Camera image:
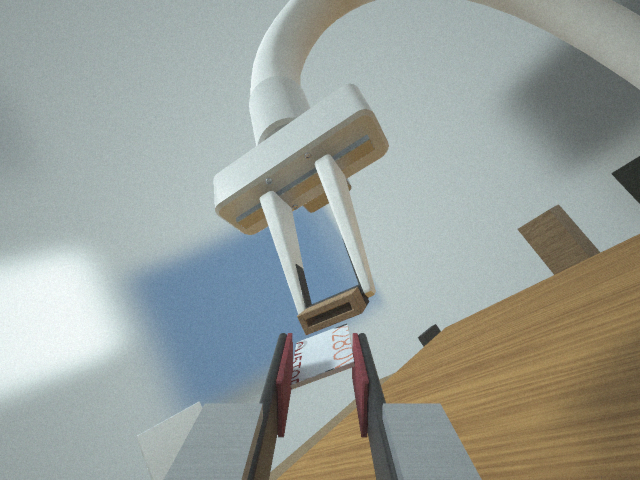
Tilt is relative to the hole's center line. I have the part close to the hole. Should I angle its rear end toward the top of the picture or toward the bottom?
Top
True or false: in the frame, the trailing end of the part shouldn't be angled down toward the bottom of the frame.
True
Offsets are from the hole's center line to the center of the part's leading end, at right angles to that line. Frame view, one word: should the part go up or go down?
up
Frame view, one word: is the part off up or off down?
down
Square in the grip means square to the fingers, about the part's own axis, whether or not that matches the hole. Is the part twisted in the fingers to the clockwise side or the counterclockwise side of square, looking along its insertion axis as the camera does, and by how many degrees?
the counterclockwise side, 22 degrees
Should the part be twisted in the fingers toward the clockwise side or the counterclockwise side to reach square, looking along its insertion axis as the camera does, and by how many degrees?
the clockwise side, 22 degrees
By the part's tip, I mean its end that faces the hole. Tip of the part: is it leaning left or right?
Left.
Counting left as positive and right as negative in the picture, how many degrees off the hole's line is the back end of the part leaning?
-17°
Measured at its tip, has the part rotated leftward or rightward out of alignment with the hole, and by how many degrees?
Leftward, 17°
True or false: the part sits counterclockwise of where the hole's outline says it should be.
False.
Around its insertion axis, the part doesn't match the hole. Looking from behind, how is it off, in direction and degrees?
Clockwise by 5°
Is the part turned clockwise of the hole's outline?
Yes.
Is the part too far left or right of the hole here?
right
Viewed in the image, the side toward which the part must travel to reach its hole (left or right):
Left
